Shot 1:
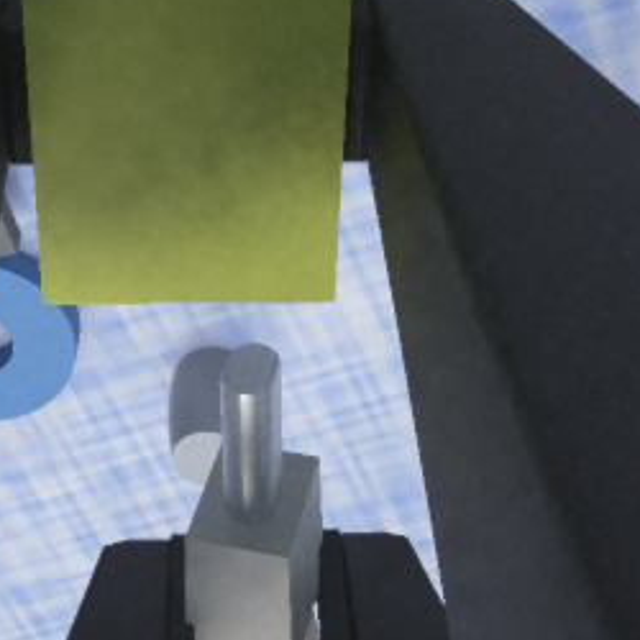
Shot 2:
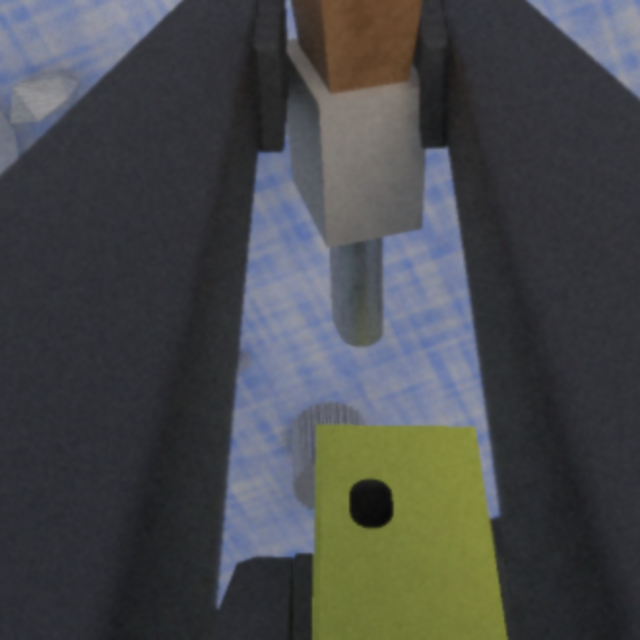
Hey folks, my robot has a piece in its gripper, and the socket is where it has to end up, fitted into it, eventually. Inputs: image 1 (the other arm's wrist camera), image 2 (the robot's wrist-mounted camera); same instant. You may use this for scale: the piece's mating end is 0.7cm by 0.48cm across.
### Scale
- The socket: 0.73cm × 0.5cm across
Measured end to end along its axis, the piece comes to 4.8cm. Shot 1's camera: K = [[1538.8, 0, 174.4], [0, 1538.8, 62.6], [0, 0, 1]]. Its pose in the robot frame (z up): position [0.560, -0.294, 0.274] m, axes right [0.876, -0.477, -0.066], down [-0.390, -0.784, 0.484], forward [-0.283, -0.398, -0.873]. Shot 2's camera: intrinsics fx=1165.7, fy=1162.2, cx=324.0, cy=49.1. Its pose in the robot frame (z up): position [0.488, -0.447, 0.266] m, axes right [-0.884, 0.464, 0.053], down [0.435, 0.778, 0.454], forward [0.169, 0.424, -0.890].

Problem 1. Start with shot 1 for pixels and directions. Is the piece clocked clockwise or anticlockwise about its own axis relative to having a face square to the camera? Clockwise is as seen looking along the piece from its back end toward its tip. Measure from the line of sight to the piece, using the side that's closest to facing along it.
anticlockwise

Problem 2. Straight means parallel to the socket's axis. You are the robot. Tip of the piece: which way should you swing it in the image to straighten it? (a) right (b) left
a

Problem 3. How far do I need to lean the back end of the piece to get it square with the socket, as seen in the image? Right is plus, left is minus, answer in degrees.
-2°

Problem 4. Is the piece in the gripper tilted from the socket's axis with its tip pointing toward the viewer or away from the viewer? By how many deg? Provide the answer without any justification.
0°

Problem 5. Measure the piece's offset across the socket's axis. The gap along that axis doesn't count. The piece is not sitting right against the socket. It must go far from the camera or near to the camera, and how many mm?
Near to the camera, by 1.5 mm.

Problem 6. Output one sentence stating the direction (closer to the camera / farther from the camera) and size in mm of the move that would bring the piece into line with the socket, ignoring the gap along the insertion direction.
Move it 1.5 mm closer to the camera.

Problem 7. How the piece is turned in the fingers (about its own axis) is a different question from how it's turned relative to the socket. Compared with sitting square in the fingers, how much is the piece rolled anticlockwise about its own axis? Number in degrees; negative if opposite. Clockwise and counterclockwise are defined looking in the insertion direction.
17

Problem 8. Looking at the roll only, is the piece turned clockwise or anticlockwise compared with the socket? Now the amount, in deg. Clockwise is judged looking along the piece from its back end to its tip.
anticlockwise, 17°

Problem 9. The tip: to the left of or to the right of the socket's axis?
right
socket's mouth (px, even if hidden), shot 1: [231, 146]
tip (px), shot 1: [250, 368]
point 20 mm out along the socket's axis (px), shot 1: [229, 344]
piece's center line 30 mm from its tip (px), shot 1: [257, 606]
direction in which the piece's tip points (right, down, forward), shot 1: [-0.05, -0.86, -0.50]
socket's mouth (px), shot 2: [371, 503]
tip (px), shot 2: [357, 326]
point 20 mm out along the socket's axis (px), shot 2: [375, 364]
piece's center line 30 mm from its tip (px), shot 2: [351, 71]
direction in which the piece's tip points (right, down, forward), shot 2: [0.03, 0.90, 0.44]
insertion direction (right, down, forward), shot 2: [-0.01, 0.90, 0.43]
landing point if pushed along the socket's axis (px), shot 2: [354, 493]
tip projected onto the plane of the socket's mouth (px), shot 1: [254, 137]
